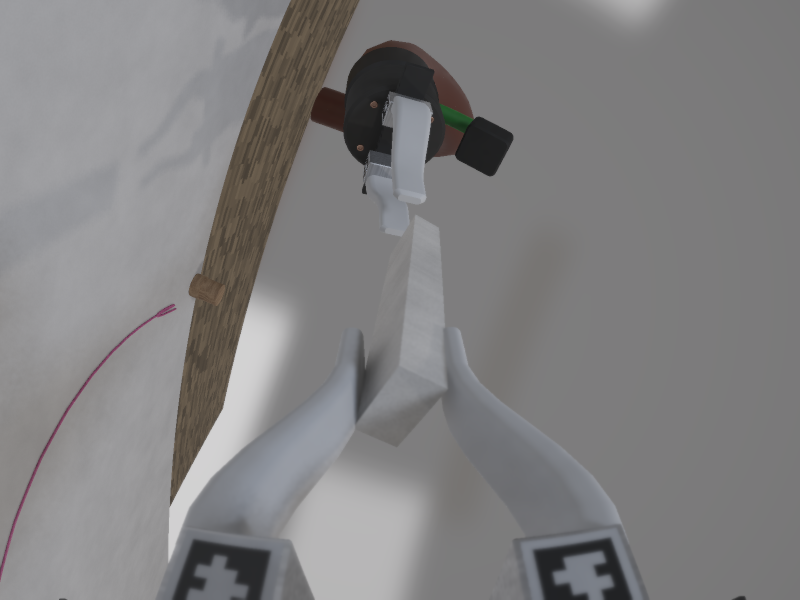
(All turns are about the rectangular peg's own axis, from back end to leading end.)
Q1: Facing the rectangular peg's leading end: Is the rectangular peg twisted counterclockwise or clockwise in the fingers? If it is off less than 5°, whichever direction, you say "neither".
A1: counterclockwise
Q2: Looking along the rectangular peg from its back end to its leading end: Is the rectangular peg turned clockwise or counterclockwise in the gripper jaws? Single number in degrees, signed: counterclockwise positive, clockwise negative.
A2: -30
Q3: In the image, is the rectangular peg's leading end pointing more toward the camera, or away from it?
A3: away
